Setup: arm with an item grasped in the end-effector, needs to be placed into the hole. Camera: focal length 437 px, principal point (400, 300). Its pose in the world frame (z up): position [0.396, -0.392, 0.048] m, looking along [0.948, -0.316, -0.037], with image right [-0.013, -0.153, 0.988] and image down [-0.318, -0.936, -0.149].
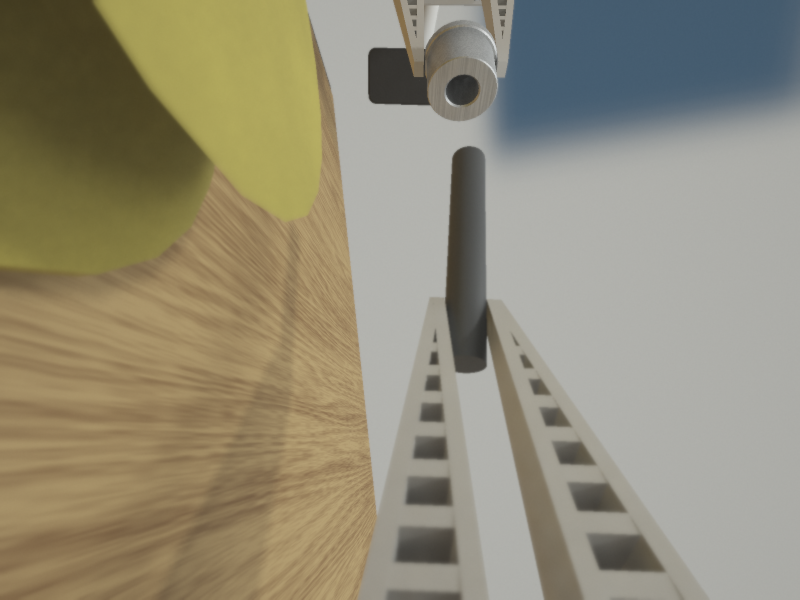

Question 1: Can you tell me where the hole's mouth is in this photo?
(462, 91)
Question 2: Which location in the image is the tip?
(468, 159)
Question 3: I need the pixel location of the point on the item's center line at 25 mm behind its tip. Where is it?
(467, 212)
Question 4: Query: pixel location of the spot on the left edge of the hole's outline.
(445, 94)
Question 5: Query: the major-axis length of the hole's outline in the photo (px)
34
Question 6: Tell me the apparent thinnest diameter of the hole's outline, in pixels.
29
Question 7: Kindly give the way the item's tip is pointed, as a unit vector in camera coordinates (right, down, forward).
[0.09, -0.85, 0.52]
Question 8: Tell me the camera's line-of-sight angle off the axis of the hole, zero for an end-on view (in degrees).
33
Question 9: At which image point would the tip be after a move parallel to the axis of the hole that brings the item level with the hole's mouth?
(462, 87)
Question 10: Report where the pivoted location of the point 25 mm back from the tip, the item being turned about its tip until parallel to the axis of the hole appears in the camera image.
(472, 212)
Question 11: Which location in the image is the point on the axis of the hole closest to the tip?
(468, 163)
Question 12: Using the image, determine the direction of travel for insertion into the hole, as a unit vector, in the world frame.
[0.77, 0.63, 0.13]
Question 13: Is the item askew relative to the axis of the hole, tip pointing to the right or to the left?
Right
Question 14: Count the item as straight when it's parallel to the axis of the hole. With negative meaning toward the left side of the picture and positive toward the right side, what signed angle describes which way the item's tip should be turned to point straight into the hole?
-4°
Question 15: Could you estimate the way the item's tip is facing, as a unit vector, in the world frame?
[0.76, 0.62, 0.20]
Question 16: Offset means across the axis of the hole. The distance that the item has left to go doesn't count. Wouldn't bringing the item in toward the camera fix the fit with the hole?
No
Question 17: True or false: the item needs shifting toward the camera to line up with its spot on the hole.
False
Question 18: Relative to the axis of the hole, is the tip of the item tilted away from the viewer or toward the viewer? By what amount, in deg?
1° away
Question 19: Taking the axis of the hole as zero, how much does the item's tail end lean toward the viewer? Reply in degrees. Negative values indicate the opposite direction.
1
